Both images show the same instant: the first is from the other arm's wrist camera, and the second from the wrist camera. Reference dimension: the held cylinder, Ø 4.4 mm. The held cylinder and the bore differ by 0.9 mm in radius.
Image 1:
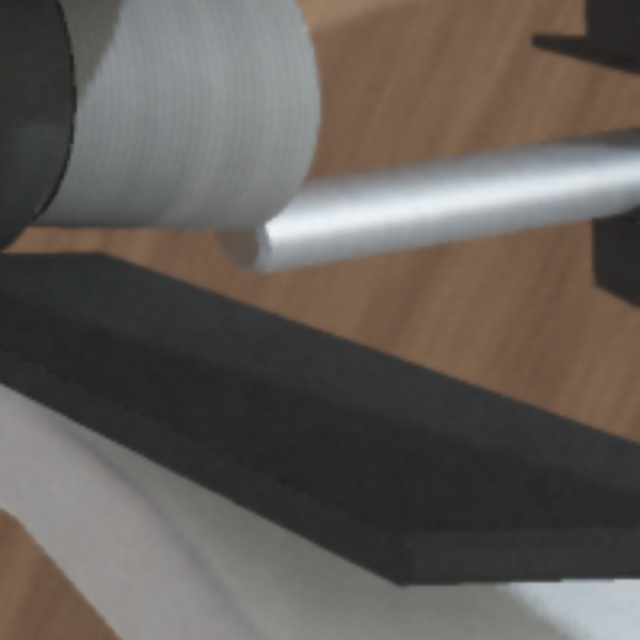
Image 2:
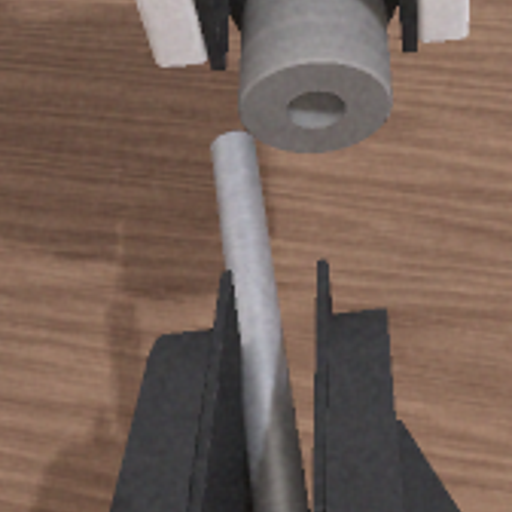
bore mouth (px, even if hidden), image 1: [224, 77]
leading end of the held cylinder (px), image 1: [235, 234]
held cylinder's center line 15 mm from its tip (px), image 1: [488, 192]
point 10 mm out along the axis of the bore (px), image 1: [406, 80]
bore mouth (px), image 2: [316, 109]
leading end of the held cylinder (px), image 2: [232, 140]
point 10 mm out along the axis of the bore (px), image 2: [317, 197]
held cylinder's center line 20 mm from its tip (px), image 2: [258, 335]
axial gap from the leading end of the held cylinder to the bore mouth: 2 mm
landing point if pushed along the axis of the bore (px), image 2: [232, 128]
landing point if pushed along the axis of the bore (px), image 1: [208, 233]
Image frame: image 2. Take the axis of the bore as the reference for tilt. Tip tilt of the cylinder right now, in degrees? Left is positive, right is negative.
+9°
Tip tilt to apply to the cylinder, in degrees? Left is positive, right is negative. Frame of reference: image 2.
-9°
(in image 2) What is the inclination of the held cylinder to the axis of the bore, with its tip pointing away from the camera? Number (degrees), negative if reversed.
-2
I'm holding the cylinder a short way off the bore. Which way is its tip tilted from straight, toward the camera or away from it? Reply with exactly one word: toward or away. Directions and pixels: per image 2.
toward
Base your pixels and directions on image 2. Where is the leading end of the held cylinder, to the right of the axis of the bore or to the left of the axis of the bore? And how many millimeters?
8 mm left
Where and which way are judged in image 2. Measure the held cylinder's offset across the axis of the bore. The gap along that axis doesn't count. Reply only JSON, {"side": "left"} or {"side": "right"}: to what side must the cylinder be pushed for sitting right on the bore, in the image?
{"side": "right"}
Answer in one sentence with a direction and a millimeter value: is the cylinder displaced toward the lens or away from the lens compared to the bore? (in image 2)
It is displaced 3 mm away from the lens.
